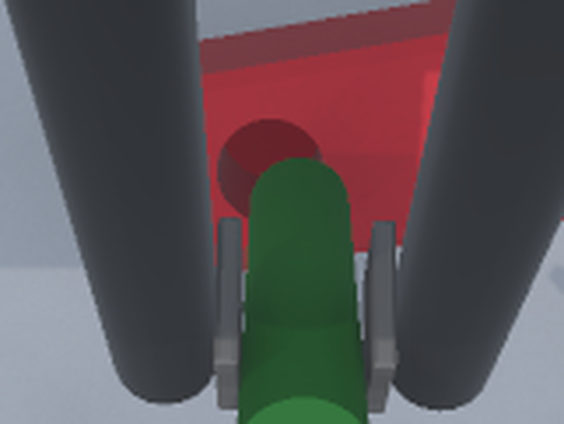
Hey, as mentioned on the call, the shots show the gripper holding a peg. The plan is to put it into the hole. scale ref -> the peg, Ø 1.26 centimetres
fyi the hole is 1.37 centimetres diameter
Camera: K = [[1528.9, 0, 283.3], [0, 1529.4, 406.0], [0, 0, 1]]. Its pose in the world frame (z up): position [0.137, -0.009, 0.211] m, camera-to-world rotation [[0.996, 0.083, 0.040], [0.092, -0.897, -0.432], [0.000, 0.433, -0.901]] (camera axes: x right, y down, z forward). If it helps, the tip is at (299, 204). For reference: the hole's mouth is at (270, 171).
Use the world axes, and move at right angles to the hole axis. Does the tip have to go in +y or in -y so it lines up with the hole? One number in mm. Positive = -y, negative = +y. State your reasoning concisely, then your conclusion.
Move right ≈ -3.7 mm, along [1.00, 0.09, 0.00]
Move away from the camera ≈ -3.8 mm, along [0.09, -1.00, 0.00]
y: -3.7 × 0.09 + -3.8 × -1.0 = 3.5 mm
So: -3.5

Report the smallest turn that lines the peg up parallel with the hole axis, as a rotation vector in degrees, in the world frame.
[-4, 0, 0]

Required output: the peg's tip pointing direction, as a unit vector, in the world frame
[0.00, 0.06, -1.00]

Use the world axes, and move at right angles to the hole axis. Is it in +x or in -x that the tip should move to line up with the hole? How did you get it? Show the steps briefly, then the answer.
Move right ≈ -3.7 mm, along [1.00, 0.09, 0.00]
Move away from the camera ≈ -3.8 mm, along [0.09, -1.00, 0.00]
x: -3.7 × 1.0 + -3.8 × 0.09 = -4.0 mm
So: -x

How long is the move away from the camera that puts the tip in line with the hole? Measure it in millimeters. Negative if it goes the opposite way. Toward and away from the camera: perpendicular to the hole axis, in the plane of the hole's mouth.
-3.8

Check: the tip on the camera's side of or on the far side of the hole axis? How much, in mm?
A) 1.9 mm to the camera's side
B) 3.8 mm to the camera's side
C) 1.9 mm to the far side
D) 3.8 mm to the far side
D

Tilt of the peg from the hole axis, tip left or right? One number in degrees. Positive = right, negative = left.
0

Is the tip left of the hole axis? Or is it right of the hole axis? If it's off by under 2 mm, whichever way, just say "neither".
right

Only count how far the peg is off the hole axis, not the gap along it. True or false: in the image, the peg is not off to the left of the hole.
True

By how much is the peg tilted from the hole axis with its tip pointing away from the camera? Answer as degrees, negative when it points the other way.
-4

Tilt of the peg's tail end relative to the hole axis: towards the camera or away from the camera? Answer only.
away

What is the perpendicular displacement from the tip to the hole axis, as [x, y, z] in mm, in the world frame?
[-4.0, 3.4, 0.0]

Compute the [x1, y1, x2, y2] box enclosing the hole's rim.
[216, 118, 324, 223]

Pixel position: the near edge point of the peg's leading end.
(299, 157)

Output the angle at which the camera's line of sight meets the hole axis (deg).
17

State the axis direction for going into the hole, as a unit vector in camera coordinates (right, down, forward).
[0.00, -0.43, 0.90]

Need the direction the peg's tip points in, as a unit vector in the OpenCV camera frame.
[0.00, -0.49, 0.87]

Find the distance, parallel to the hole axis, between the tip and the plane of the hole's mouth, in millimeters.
1.6 mm

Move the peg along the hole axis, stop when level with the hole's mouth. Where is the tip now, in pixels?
(299, 200)
